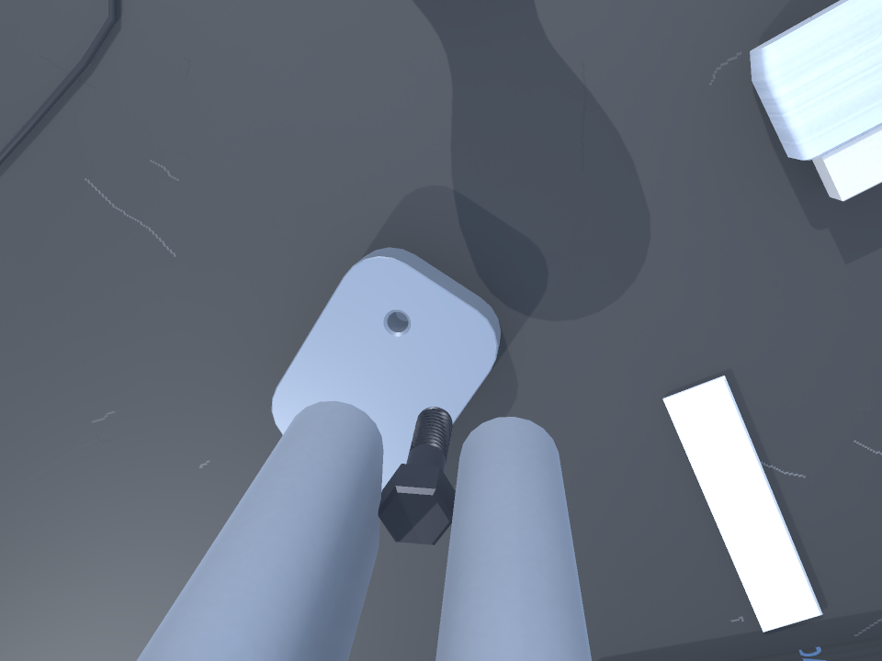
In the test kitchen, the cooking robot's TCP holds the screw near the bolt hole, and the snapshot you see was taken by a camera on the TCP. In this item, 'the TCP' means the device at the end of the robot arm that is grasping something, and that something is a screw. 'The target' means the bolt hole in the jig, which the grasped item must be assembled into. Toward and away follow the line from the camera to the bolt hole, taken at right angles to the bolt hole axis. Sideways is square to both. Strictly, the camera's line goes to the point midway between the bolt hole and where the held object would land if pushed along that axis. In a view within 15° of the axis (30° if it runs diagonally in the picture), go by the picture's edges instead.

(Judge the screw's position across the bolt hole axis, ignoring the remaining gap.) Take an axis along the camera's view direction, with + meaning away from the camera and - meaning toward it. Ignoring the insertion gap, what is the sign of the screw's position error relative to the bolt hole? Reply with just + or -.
-
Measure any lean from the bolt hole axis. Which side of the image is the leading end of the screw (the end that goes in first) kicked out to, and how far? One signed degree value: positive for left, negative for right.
6°
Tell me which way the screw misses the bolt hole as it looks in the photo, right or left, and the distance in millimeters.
Right, 14.2 millimeters
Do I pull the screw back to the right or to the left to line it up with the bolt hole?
left
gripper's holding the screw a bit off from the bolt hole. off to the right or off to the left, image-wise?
to the right
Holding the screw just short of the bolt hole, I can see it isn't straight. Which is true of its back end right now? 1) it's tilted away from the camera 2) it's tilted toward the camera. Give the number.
1
